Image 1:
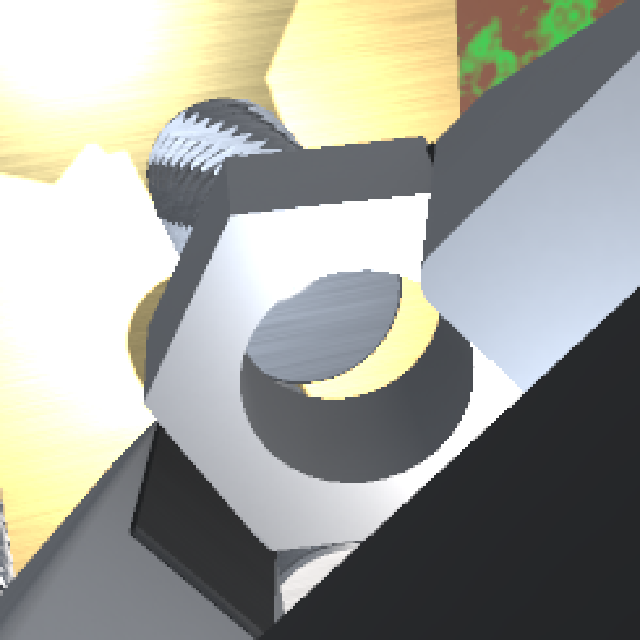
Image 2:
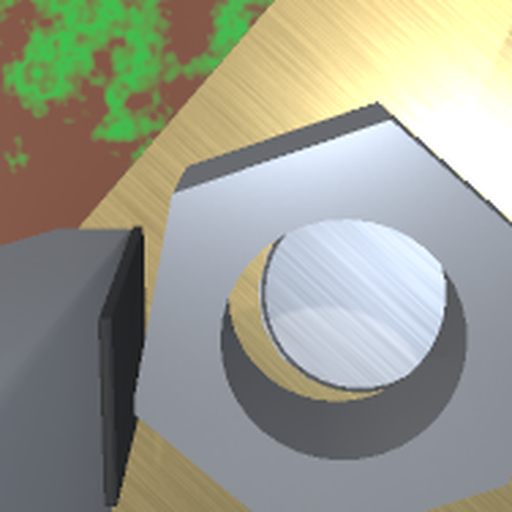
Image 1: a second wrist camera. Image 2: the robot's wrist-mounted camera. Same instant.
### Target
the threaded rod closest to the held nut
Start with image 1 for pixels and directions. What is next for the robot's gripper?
Swing the held nut's tail end 11° right, pivoting on its leading end. Shift the held nut 1.5 mm left and 1.4 mm down in the image. Then slide it straight on.
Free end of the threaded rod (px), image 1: (313, 299)
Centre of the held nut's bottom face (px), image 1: (337, 304)
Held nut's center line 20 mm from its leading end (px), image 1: (357, 378)
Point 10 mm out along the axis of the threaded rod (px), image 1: (337, 333)
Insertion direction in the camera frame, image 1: [-0.26, -0.37, 0.89]
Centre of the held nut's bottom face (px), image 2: (337, 296)
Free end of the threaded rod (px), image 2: (358, 294)
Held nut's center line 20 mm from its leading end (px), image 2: (343, 340)
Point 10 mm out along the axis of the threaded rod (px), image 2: (351, 300)
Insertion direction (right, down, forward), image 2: [0.12, -0.05, 0.99]
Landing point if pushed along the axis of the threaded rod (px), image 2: (341, 293)
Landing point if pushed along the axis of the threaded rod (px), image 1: (325, 287)
